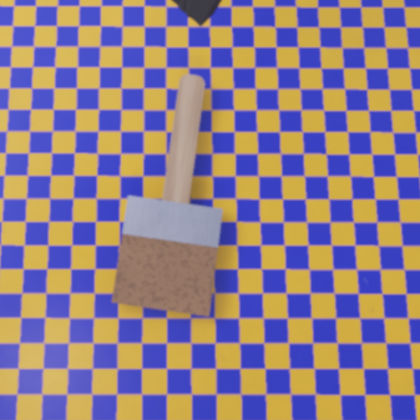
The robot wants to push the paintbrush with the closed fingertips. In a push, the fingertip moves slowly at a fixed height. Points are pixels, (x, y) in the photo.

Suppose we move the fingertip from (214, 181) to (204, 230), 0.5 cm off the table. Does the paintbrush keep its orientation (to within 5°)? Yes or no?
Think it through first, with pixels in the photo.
In the photo, it goes mostly down.
The center of mass is at (173, 216).
The push's line passes right of the center of mass.
Pushing down, right of the center of mass, turns it clockwise.
Answer: No
